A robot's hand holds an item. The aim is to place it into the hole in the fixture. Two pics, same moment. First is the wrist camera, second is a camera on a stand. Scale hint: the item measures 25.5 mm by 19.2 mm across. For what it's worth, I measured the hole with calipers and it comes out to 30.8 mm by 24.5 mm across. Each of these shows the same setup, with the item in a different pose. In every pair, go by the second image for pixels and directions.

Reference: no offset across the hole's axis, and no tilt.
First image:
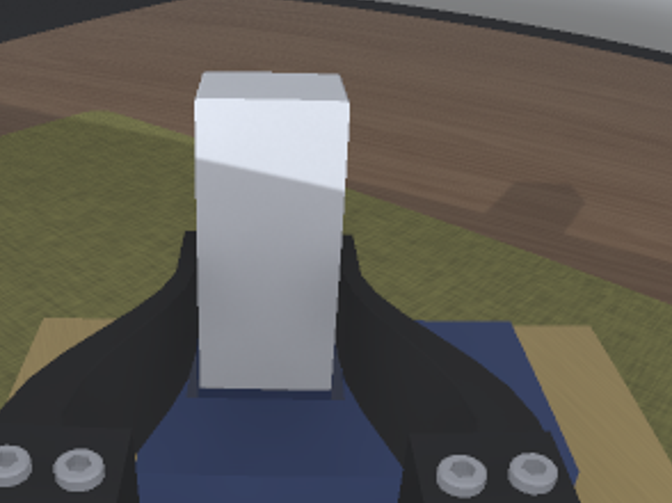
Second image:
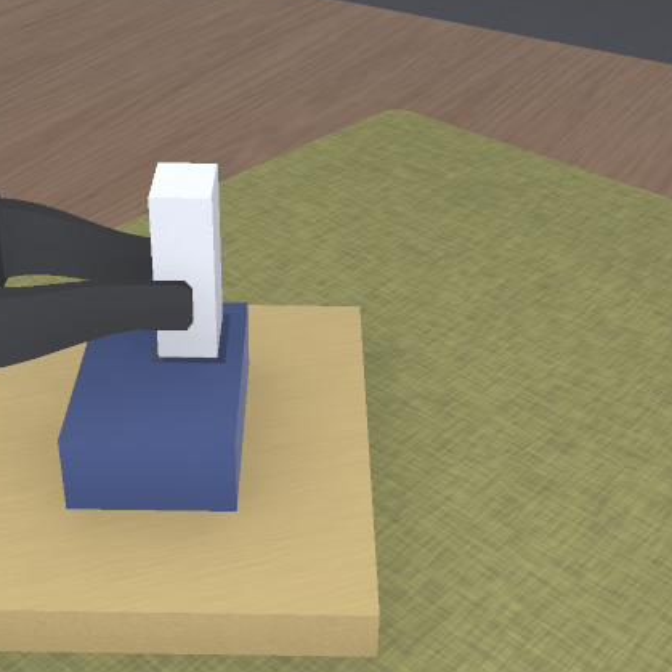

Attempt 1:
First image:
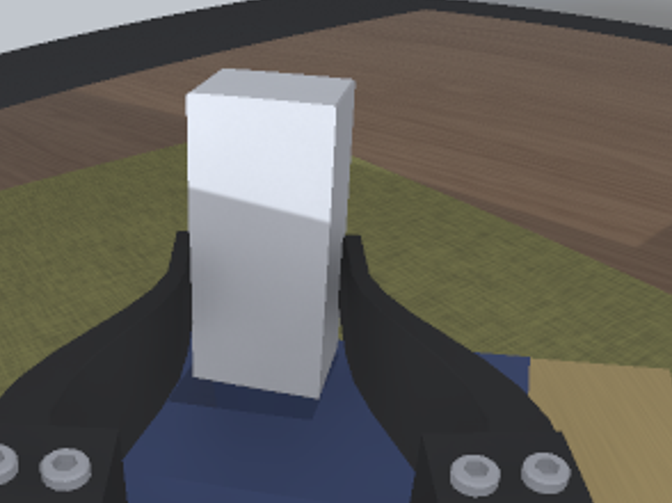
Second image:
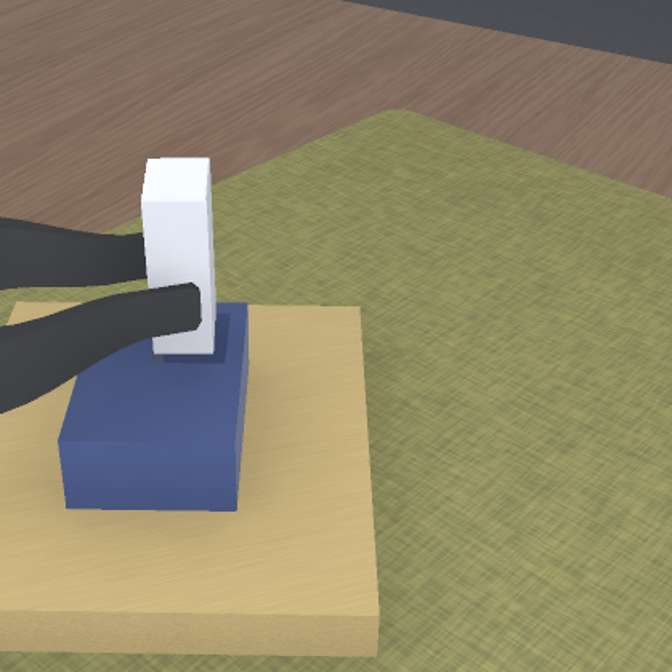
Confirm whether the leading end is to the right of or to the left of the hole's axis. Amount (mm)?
1.7 mm left

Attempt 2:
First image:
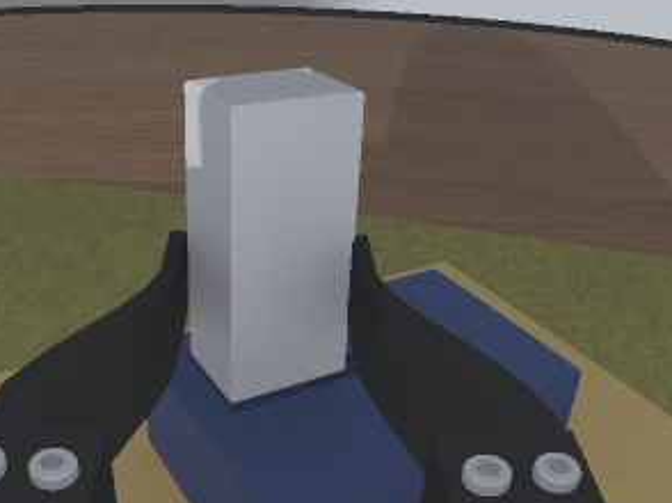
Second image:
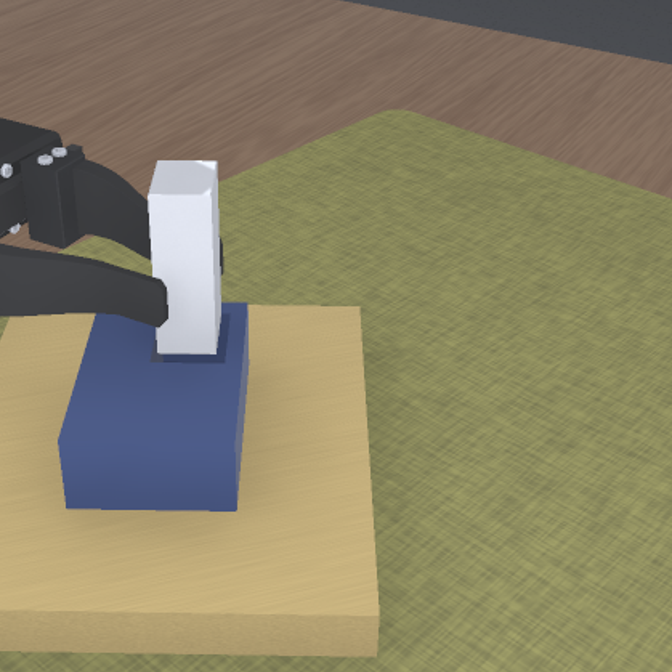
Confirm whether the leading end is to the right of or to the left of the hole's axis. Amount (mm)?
0.3 mm left

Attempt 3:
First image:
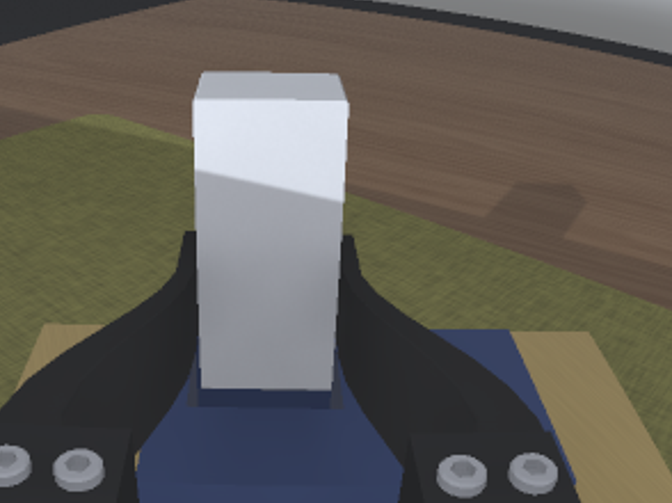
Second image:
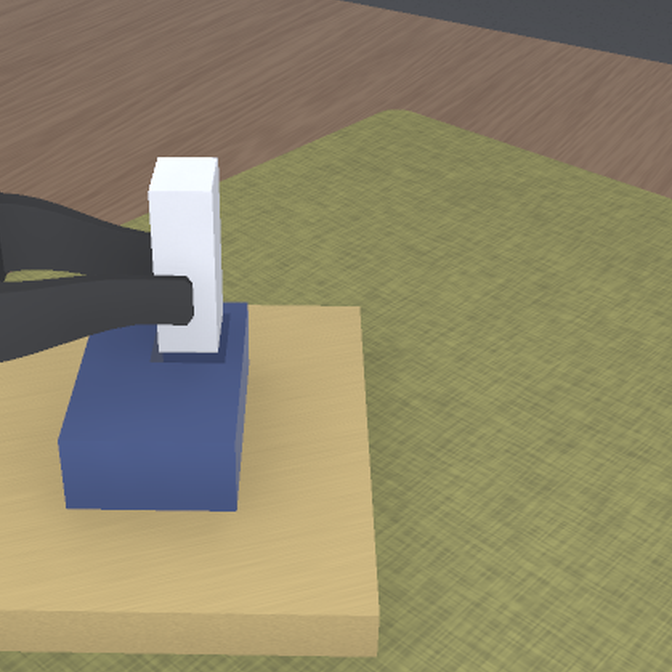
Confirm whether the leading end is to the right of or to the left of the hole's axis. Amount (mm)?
0.2 mm right

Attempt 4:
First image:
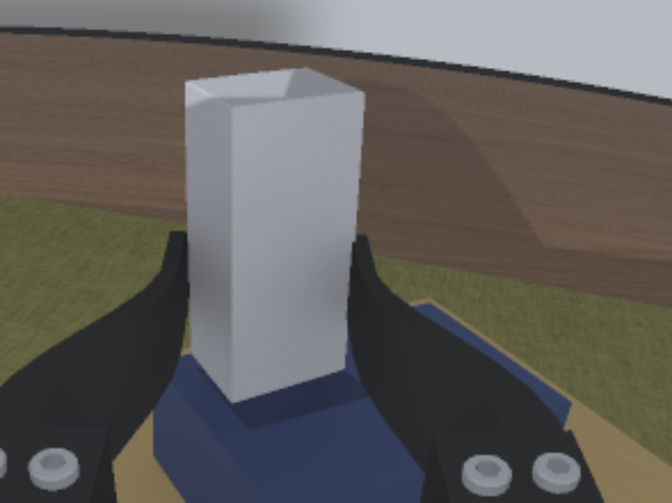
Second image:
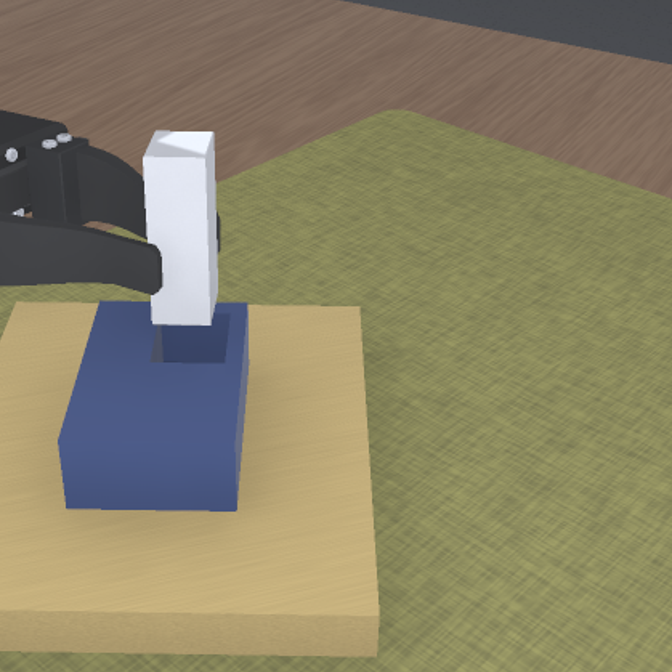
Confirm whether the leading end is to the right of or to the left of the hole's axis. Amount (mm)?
1.3 mm left
